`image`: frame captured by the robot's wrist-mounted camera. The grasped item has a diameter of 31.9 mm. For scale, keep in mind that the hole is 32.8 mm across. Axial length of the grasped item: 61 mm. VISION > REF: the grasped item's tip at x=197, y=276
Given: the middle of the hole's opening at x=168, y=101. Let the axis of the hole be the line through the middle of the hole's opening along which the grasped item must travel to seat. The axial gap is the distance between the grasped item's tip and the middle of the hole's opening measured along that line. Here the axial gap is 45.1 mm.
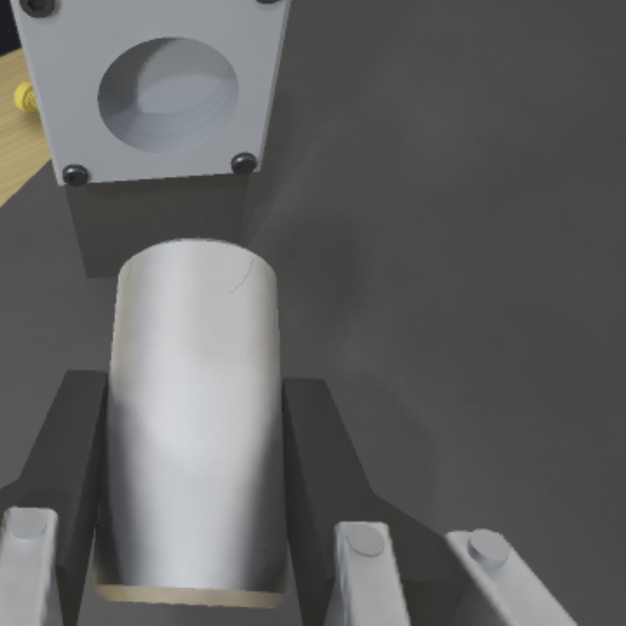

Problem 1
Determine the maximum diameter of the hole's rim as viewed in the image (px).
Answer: 142 px

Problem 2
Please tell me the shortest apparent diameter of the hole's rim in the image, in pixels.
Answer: 115 px

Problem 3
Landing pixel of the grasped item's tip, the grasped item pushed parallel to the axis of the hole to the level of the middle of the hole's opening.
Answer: x=177, y=119

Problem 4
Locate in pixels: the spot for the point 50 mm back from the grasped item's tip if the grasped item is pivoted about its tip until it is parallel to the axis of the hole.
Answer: x=228, y=530

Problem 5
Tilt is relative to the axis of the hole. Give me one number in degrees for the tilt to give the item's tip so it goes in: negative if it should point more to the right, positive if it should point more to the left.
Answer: +7°

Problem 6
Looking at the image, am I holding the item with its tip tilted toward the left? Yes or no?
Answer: No

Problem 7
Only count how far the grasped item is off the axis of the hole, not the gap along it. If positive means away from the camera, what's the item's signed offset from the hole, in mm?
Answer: +6 mm

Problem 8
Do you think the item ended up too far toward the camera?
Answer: No

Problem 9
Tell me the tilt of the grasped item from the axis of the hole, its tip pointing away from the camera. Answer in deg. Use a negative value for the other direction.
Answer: -2

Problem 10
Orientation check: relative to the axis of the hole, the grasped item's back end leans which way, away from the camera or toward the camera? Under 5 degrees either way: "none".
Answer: none

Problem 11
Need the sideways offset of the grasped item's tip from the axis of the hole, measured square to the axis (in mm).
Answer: 6 mm
